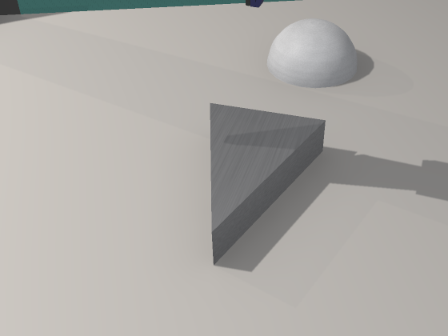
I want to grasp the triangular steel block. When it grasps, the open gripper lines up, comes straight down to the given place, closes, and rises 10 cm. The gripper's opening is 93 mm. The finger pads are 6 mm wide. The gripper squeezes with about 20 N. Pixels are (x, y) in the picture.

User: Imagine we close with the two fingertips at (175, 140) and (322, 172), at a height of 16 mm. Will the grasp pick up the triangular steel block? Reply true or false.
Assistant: true
